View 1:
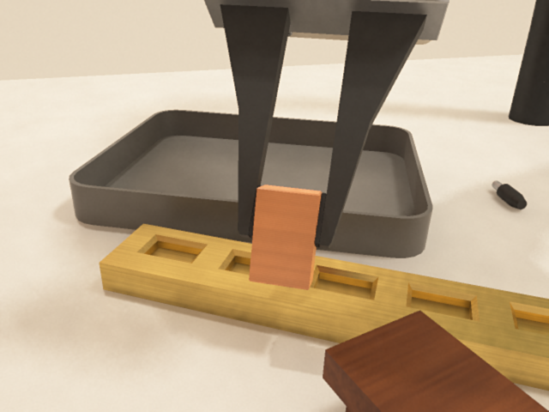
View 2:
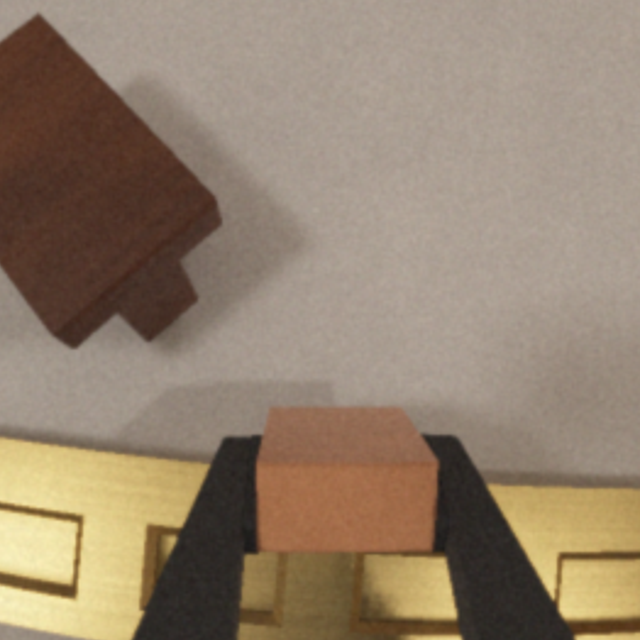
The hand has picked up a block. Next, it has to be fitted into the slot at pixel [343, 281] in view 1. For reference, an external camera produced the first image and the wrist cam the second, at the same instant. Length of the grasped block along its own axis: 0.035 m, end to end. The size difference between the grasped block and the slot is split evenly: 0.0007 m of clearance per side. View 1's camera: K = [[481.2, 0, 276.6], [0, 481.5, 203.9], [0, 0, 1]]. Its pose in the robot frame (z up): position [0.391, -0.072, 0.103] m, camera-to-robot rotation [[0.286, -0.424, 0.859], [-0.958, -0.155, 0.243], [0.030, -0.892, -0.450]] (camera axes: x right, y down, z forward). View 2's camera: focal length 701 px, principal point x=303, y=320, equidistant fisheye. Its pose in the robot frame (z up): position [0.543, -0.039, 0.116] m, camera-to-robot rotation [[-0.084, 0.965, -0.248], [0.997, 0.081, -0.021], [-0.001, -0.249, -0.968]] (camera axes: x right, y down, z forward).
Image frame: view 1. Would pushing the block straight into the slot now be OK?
Not yet. Tilt the block's tail end 19 degrees toward the camera, pivoting on its tip. Twist it 5 degrees clockwise, as seen from its tail end. Move the block 24.6 mm right and 23.0 mm away from the camera. Then push it straight in.

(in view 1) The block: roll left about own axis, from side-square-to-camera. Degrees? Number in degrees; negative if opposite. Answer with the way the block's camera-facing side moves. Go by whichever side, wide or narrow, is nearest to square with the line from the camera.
8
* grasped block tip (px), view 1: x=281, y=281
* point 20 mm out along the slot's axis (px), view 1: x=348, y=241
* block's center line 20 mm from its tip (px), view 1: x=286, y=229
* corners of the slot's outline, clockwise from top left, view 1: x=319, y=268, x=373, y=278, x=369, y=296, x=313, y=285
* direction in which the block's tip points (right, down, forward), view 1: [-0.10, 0.99, 0.14]
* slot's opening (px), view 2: x=213, y=576
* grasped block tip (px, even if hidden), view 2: x=335, y=440
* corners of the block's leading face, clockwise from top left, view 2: x=273, y=409, x=397, y=408, x=396, y=469, x=273, y=470
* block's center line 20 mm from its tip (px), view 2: x=341, y=474
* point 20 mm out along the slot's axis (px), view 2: x=197, y=589
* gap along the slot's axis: 13.7 mm
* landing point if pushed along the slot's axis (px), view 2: x=332, y=445
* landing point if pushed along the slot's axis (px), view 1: x=280, y=310

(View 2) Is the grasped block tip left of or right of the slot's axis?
right

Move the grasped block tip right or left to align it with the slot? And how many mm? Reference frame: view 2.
22.4 mm left
